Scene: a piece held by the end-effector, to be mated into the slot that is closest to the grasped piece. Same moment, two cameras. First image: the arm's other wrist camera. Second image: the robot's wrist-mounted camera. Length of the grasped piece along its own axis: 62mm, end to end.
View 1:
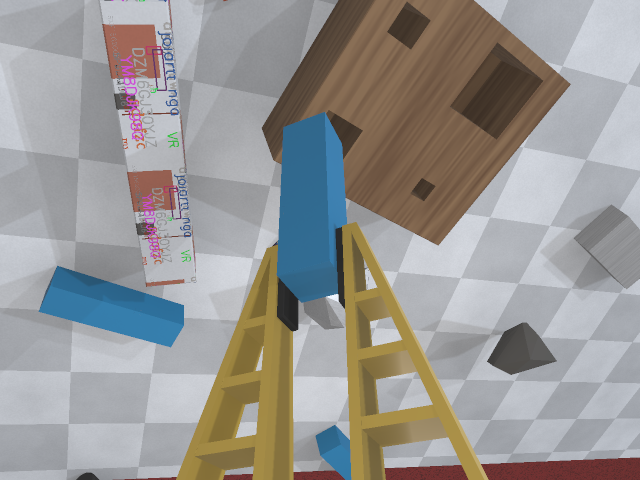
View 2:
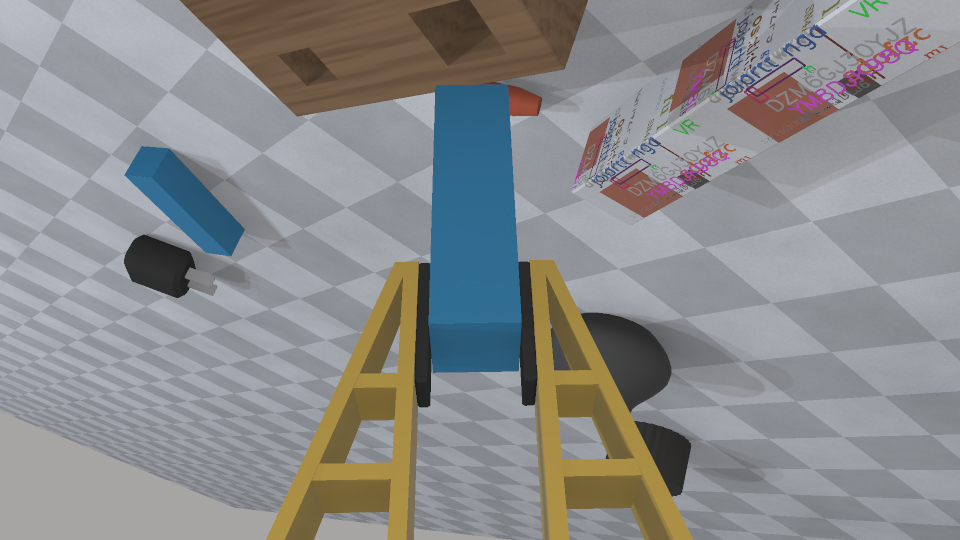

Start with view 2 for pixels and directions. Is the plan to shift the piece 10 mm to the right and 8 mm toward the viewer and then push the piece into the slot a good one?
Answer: No. That move goes the wrong way. Swing the piece's rear end 14.0 degrees to the left and 16.8 degrees away from the viewer, pivoting on its tip. Turn it 29.9 degrees anticlockwise, as seen from its rear end. Shift the piece 10 mm to the left and 8 mm toward the viewer. Then push it straight in.
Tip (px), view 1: (313, 135)
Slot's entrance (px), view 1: (334, 138)
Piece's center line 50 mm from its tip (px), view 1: (314, 247)
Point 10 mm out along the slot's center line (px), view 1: (340, 148)
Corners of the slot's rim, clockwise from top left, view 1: (328, 109), (363, 130), (339, 165), (304, 146)
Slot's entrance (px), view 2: (457, 33)
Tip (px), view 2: (472, 112)
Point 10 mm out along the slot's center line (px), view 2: (442, 68)
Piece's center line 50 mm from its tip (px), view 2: (474, 292)
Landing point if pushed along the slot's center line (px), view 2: (487, 73)
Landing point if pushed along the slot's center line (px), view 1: (306, 124)
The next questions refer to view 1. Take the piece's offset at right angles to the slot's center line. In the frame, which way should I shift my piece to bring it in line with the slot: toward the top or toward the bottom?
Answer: bottom
